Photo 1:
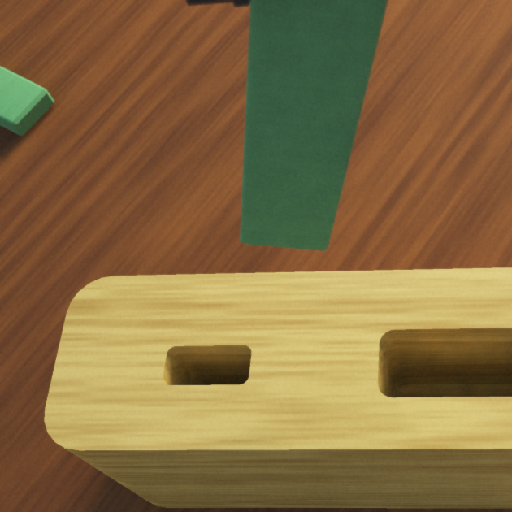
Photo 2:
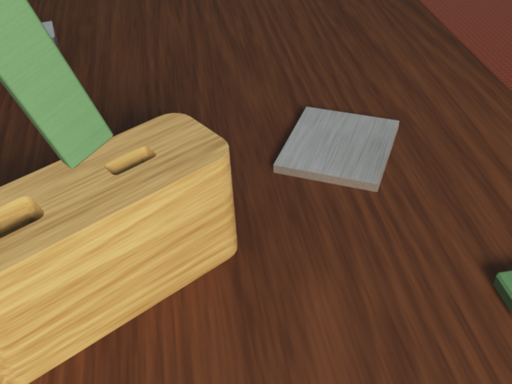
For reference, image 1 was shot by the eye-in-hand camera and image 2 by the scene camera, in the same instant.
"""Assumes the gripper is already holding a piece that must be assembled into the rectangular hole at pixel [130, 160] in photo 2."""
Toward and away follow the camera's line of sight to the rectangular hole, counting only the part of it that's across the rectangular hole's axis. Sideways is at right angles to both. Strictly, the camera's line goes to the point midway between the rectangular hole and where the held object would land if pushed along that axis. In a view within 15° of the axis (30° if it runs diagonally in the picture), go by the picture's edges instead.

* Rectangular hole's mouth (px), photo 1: [207, 365]
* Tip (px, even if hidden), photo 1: [284, 233]
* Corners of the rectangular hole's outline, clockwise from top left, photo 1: [167, 346], [252, 345], [248, 384], [161, 385]
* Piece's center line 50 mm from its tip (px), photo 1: [305, 84]
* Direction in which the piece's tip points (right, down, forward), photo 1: [-0.21, 0.41, 0.89]
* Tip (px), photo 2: [89, 149]
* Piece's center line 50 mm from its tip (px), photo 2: [5, 31]
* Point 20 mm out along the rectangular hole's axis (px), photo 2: [121, 119]
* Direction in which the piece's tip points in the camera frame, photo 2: [0.27, 0.62, 0.73]
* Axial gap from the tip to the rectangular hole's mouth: 26.8 mm
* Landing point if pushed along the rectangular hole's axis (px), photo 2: [104, 207]
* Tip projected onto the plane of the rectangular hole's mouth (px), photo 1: [308, 290]
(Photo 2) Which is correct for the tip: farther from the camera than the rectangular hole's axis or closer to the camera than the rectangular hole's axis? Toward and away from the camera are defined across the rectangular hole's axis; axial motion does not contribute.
Closer
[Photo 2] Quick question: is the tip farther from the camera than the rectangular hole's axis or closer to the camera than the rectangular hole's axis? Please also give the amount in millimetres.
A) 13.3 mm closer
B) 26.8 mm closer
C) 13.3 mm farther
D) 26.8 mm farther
B
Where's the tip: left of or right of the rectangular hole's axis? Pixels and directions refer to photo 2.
Left
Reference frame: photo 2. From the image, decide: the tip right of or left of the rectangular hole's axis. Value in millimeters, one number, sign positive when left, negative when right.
14.0
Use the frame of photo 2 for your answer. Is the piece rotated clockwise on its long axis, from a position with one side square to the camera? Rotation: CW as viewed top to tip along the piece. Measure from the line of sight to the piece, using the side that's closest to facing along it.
No
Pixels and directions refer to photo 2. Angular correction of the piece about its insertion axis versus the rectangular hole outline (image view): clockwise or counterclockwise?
clockwise
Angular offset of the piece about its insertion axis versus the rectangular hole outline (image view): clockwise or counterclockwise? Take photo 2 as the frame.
counterclockwise
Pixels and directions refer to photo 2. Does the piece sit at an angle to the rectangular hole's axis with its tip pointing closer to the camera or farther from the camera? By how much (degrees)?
Farther, 5°
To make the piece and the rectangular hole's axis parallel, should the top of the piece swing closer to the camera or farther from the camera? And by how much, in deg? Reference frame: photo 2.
Farther, 5°
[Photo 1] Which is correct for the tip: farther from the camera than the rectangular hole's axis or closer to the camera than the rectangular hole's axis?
Farther
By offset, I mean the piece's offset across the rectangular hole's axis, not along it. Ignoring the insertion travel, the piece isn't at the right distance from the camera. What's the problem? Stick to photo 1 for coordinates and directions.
It's too far from the camera.
